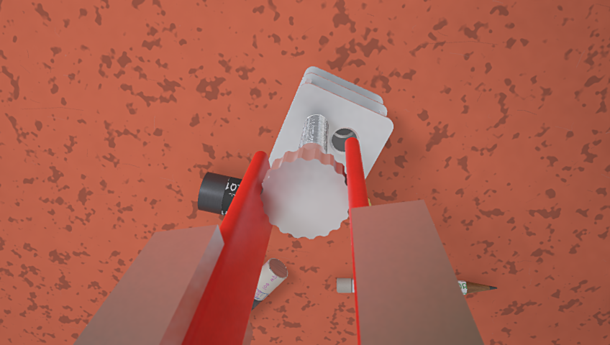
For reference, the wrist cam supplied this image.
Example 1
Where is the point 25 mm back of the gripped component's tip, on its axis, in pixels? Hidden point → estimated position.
(313, 143)
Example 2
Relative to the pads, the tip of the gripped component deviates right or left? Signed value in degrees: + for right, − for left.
0
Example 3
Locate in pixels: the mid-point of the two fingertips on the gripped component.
(310, 172)
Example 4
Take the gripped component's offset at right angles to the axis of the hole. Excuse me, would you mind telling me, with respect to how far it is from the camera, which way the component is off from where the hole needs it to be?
Too near the camera
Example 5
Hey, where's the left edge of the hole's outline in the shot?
(331, 140)
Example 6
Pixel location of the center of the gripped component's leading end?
(316, 125)
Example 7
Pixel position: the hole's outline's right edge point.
(357, 141)
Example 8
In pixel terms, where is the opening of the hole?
(344, 141)
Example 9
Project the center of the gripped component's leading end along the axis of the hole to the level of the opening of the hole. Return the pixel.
(317, 121)
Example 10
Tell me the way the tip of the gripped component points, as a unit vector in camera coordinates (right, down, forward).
[0.07, -0.42, 0.90]
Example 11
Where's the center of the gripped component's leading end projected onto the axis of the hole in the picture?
(344, 145)
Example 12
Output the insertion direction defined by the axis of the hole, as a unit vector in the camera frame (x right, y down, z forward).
[0.07, -0.42, 0.90]
